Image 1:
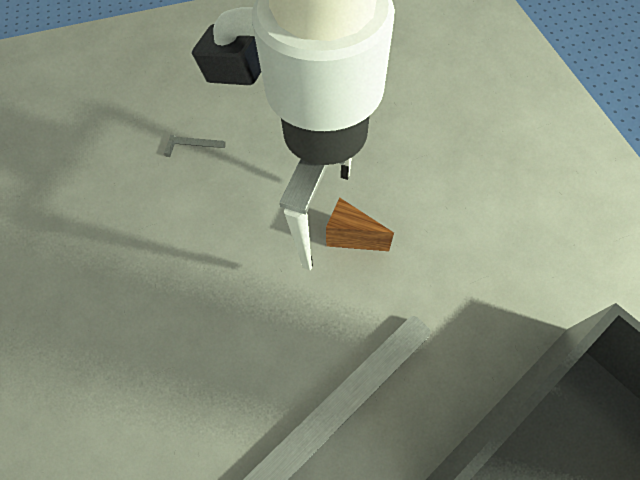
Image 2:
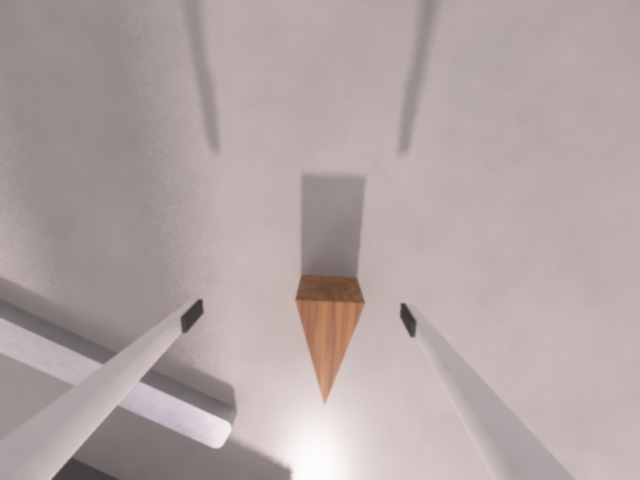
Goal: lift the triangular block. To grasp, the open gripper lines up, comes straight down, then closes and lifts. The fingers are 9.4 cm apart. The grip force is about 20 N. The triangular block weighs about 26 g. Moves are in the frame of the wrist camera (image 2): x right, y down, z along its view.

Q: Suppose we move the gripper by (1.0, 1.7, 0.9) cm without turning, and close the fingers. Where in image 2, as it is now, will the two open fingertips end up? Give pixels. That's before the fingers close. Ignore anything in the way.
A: (230, 336) and (416, 339)

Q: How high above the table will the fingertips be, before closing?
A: 4.4 cm

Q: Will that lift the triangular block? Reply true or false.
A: false

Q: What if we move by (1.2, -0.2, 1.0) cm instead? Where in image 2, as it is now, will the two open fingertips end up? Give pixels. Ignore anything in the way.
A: (233, 297) and (417, 300)

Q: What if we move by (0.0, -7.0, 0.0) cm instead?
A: (203, 160) and (400, 162)

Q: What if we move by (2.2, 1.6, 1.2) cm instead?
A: (254, 333) and (436, 336)

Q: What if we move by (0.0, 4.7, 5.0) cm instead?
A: (232, 363) and (380, 366)

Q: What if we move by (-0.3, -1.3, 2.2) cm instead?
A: (213, 274) and (384, 277)

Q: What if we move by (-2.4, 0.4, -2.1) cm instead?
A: (126, 327) and (354, 331)
